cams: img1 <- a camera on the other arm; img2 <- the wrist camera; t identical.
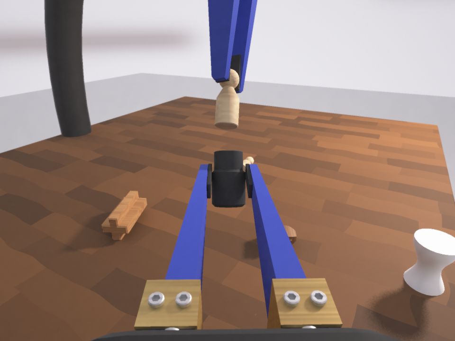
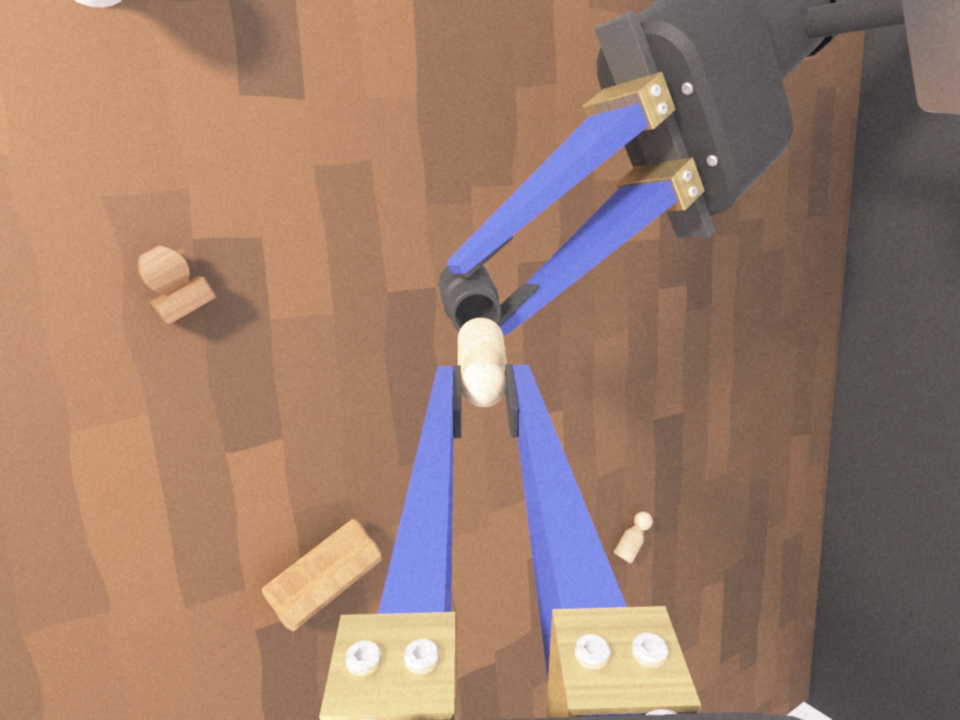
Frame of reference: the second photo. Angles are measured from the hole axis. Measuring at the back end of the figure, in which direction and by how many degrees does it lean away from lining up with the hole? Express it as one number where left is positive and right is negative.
+7°

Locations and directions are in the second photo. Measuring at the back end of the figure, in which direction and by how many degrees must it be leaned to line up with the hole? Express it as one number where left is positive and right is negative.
-7°

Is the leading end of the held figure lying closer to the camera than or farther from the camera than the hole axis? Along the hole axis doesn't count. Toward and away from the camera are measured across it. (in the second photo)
farther

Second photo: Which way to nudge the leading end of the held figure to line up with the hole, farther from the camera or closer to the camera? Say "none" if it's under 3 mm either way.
none
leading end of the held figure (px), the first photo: (226, 126)
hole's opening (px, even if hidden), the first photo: (228, 151)
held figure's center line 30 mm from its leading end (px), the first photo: (228, 84)
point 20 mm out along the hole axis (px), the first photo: (228, 121)
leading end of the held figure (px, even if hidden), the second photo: (480, 338)
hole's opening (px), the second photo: (476, 314)
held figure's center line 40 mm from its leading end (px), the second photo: (484, 394)
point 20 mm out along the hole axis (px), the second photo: (484, 335)
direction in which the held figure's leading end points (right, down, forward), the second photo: [-0.03, -0.44, 0.90]
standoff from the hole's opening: 17.3 mm
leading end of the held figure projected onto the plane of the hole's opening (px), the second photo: (473, 319)
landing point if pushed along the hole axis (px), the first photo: (226, 152)

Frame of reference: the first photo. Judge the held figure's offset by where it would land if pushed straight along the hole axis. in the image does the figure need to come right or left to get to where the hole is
right

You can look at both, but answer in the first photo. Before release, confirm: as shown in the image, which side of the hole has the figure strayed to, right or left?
Left
